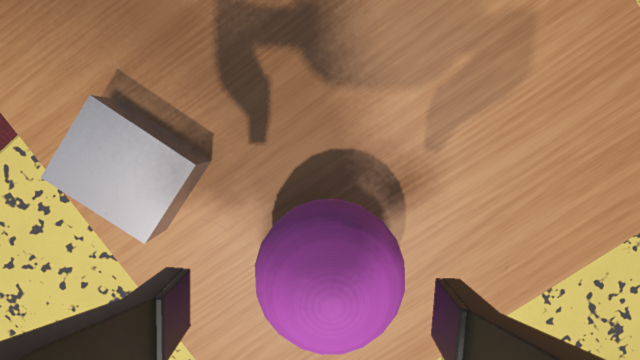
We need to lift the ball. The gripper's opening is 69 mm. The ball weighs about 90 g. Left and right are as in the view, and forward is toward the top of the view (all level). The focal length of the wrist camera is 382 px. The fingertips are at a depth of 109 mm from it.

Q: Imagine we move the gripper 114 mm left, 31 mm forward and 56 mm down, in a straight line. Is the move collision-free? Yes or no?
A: Yes

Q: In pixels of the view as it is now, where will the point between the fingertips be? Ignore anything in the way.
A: (43, 172)

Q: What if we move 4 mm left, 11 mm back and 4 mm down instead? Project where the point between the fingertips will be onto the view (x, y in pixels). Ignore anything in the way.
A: (300, 329)

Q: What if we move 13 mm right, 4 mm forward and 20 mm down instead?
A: (351, 262)

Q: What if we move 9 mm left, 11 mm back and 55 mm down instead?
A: (294, 269)

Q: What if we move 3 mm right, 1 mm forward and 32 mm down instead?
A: (321, 261)
